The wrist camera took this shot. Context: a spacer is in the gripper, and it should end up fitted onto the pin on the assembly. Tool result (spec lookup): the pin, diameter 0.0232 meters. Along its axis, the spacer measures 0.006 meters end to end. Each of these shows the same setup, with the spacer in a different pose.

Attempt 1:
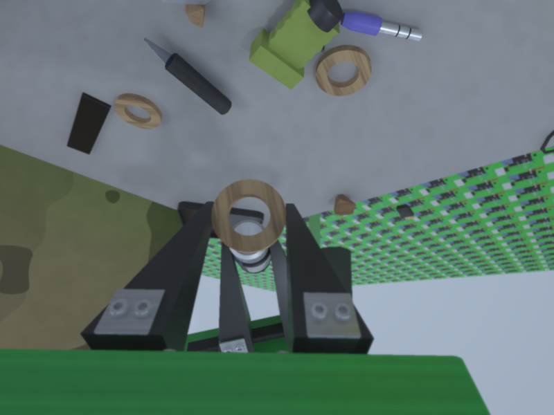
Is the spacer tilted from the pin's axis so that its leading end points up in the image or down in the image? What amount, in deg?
up, 3°

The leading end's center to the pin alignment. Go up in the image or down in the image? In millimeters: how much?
down, 12 mm

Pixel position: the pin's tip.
(247, 238)

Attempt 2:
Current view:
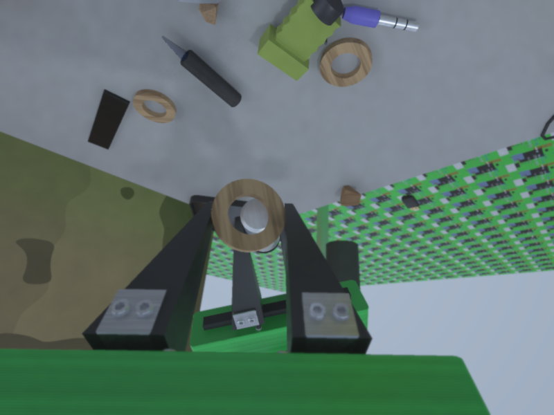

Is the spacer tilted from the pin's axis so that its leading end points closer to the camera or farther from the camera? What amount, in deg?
farther, 5°

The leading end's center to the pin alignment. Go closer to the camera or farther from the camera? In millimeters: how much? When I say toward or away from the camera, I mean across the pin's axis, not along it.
farther, 4 mm

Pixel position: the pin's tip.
(258, 214)

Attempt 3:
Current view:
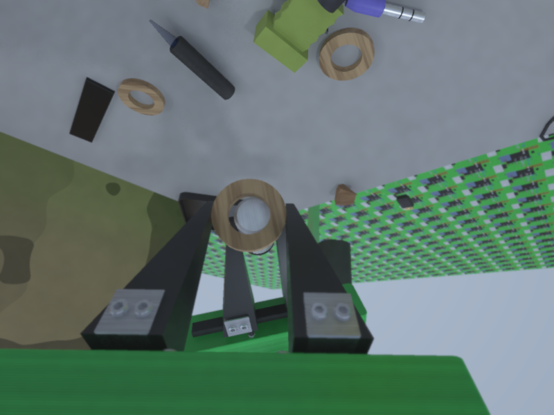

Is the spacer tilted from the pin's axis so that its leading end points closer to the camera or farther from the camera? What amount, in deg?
0°

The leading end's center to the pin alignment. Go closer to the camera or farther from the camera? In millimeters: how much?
farther, 1 mm

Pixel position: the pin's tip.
(253, 214)

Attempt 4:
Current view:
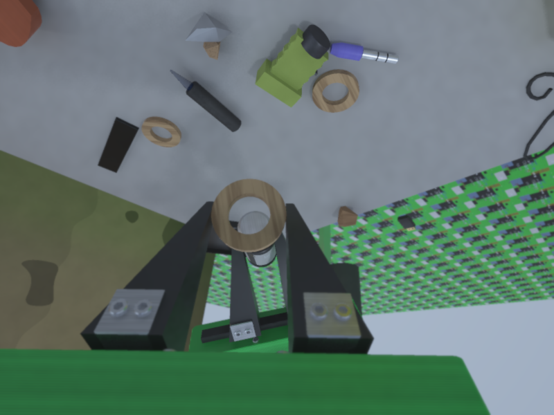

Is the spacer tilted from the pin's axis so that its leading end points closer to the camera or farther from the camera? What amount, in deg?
farther, 6°

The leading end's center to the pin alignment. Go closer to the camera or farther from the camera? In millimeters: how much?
farther, 5 mm

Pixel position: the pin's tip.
(254, 225)

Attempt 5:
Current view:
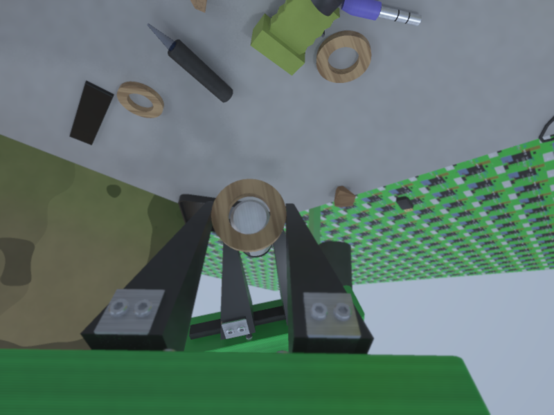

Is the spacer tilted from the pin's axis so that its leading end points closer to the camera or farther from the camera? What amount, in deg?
0°

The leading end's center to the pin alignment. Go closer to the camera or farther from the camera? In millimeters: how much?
0 mm

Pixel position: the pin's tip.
(249, 217)

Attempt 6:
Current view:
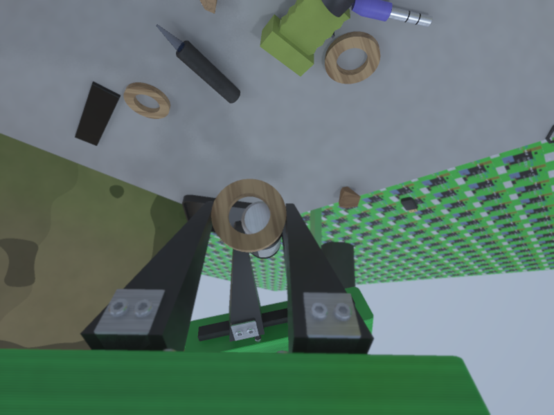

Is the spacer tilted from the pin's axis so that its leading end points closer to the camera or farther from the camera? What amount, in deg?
0°

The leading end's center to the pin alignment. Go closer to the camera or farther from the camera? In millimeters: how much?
closer, 2 mm

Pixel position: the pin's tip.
(261, 219)
